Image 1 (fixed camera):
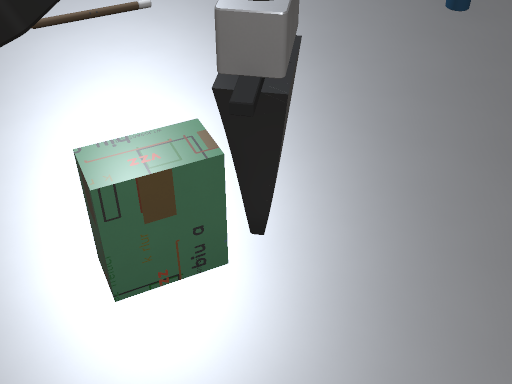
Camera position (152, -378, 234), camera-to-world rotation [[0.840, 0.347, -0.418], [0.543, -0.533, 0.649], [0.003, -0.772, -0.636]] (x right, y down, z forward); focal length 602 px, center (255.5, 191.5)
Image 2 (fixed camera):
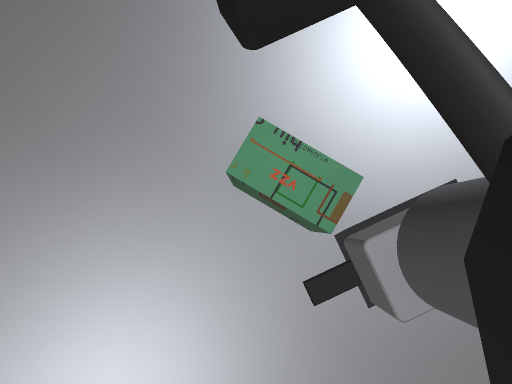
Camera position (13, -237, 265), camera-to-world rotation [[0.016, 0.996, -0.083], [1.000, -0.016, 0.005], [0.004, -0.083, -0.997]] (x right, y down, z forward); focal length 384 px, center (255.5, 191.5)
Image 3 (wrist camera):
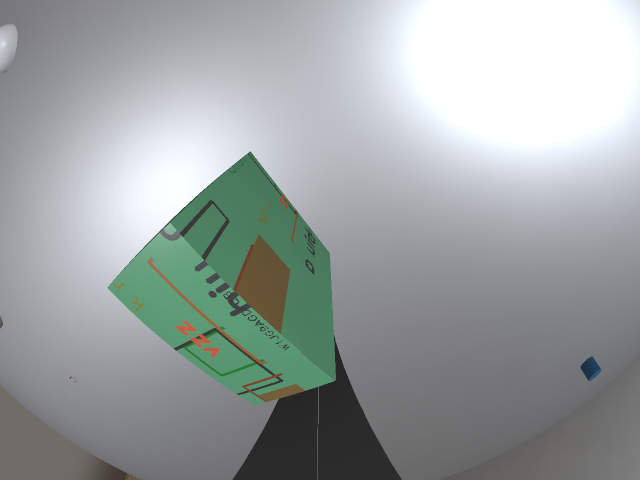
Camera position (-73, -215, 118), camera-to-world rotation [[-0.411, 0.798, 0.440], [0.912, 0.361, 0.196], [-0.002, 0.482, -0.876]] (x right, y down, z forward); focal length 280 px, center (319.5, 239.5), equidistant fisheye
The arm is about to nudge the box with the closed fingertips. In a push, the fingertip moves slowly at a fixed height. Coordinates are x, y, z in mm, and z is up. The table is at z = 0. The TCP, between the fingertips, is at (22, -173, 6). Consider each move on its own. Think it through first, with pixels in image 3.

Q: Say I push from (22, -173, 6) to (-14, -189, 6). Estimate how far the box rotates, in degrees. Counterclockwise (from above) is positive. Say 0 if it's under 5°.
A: Center of mass: (247, 266)
Path: (318, 309) to (319, 246)
Looking along the push, its line passes 26 mm right of the center of mass.
Pushing on the right turns it counterclockwise.
Answer: 23

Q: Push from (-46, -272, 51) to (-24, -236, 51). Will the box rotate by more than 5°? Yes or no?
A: Center of mass: (247, 266)
Path: (101, 131) to (185, 237)
The line of the push goes through the center of mass.
That leaves almost no lever to turn it.
Answer: No

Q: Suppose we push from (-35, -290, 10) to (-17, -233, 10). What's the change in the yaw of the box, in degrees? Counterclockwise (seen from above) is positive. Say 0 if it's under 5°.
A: Center of mass: (247, 266)
Path: (130, 129) to (229, 209)
The line of the push goes through the center of mass.
That leaves almost no lever to turn it.
Answer: 0
